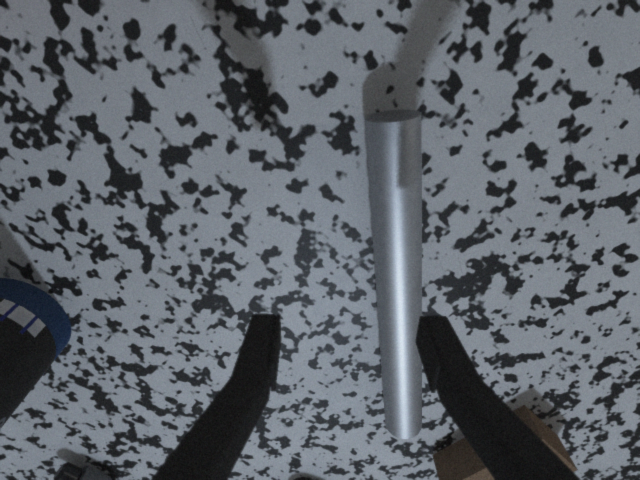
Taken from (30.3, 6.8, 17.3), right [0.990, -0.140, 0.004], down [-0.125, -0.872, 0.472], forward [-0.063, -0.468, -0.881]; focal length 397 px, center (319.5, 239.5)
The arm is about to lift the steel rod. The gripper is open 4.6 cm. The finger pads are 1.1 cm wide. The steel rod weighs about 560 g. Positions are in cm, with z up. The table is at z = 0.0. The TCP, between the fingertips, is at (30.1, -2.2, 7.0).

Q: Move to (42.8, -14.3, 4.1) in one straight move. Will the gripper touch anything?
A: No.

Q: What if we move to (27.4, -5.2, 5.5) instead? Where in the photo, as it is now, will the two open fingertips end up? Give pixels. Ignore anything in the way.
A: (232, 365) and (344, 366)

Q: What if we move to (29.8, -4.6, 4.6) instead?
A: (289, 333) and (399, 334)

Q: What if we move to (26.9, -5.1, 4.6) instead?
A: (224, 349) and (332, 350)

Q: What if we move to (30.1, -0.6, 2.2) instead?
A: (282, 221) and (391, 223)

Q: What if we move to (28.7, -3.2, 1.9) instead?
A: (264, 273) and (363, 274)

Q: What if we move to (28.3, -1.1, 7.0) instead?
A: (220, 306) and (361, 308)
